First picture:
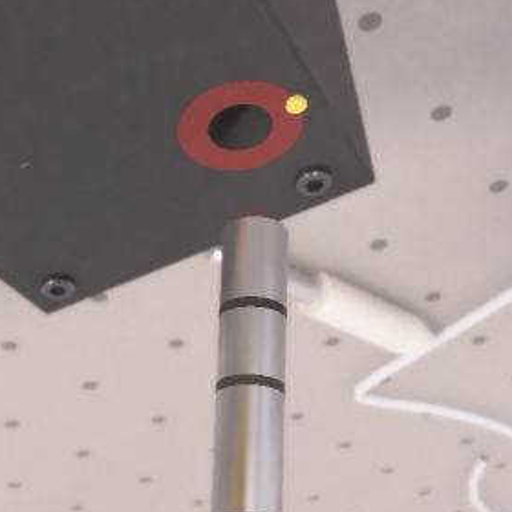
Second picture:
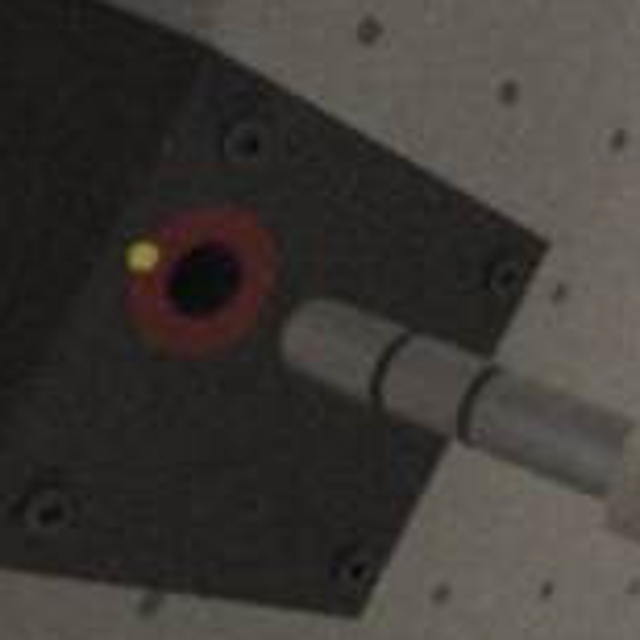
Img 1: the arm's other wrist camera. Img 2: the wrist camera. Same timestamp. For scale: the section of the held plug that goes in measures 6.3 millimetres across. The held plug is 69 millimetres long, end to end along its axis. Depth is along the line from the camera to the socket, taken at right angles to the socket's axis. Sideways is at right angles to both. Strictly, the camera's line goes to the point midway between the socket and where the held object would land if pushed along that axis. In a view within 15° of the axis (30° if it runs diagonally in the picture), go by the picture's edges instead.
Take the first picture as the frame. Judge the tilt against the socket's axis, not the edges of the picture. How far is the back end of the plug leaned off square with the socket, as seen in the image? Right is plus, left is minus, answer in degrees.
-10°

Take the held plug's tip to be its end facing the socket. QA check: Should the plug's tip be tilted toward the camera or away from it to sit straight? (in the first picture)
The tip should be tilted 8° away from the camera.

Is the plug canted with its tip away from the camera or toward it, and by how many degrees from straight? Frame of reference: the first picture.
Tip toward the camera, 8°
